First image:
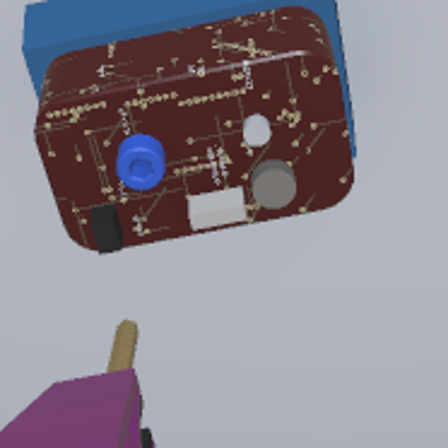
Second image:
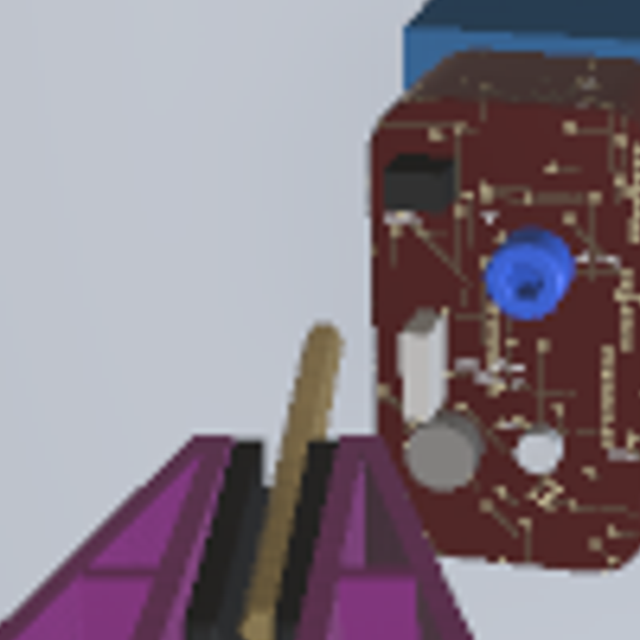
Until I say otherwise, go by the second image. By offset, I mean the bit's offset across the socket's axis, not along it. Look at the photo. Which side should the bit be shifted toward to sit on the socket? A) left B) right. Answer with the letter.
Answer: B
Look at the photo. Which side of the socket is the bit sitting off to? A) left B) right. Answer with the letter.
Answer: A
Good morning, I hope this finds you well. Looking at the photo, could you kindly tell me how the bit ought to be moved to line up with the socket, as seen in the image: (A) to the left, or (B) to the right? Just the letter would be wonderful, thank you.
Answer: B
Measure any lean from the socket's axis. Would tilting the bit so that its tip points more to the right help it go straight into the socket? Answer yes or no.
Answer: yes
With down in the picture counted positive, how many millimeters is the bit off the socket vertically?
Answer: -4 mm
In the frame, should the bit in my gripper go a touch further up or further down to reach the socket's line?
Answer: down
